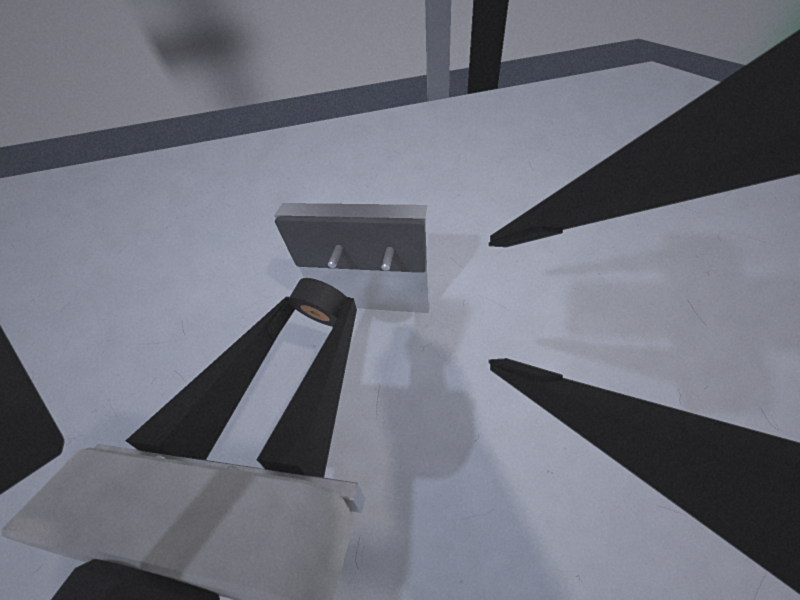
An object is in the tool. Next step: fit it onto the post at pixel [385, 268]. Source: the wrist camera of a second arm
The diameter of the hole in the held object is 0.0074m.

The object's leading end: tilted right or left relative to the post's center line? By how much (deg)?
right, 7°
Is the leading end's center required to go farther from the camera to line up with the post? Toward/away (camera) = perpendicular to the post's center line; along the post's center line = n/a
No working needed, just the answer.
no
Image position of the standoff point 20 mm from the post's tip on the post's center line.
x=380, y=287
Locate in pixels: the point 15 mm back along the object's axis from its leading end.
x=316, y=310
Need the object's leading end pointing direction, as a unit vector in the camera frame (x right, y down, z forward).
[0.35, -0.84, 0.41]
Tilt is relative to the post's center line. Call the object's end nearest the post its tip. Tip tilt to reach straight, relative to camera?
17° away from the camera.
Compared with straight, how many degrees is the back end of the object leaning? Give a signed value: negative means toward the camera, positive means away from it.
+17°
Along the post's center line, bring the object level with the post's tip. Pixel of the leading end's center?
x=338, y=264
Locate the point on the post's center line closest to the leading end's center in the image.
x=377, y=298
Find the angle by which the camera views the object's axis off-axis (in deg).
71°
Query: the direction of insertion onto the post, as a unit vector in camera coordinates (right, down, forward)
[0.15, -0.76, 0.63]
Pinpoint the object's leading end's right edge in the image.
x=351, y=305
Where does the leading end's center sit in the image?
x=326, y=293
